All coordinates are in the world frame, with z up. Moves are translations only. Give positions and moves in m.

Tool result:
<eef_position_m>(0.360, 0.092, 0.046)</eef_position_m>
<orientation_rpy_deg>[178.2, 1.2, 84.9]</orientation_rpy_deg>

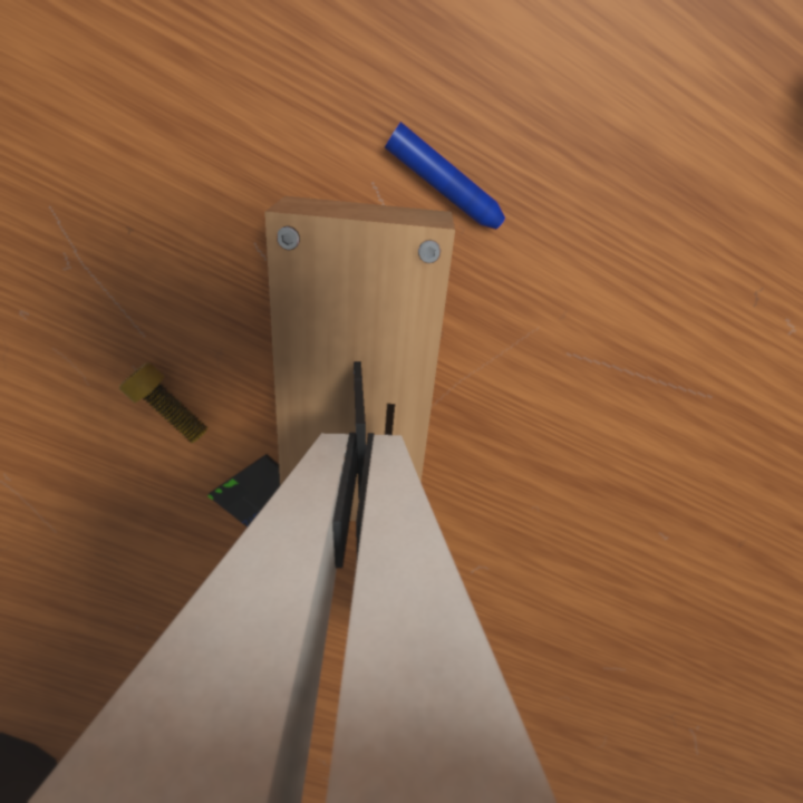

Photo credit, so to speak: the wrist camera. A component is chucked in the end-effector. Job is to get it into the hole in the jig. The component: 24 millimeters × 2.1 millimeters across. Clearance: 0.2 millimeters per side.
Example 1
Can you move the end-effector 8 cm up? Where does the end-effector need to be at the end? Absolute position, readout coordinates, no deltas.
(0.360, 0.092, 0.126)
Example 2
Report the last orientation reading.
[178.2, 1.2, 84.9]
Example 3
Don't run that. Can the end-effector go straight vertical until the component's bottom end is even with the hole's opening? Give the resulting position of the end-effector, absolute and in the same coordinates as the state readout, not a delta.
(0.360, 0.092, 0.045)
